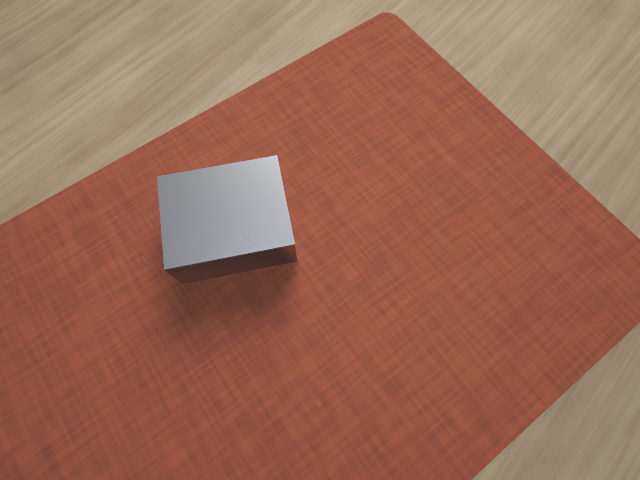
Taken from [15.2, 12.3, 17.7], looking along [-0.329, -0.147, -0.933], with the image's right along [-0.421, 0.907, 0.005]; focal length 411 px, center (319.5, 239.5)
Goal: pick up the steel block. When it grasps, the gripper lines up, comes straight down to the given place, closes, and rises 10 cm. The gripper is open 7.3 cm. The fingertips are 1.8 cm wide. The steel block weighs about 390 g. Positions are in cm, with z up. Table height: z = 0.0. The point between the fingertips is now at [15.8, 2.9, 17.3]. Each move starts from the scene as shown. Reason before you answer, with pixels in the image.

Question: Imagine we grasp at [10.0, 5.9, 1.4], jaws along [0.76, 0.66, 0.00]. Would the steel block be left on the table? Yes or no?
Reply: Open fingertips: [219, 147] and [253, 294]
Their height above the table: 1.4 cm
Way in: clear.
The fingers overlap it by 0.9 cm from their tips.
Width at the pads: 4.3 cm
Once gripped, the pads press on it head-on.
Weight: about 390 g
Center of mass: [229, 220], 0.3 cm horizontally from the middle of where it's gripped
The pads can hold that.
Answer: No

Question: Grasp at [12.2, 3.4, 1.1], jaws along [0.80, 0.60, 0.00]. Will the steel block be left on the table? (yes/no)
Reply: Open fingertips: [154, 165] and [167, 319]
Their height above the table: 1.1 cm
Way in: clear.
The fingers overlap it by 1.1 cm from their tips.
Width at the pads: 4.2 cm
Once gripped, the pads press on it head-on.
Weight: about 390 g
Center of mass: [229, 220], 2.5 cm horizontally from the middle of where it's gripped
The pads can hold that.
Answer: no
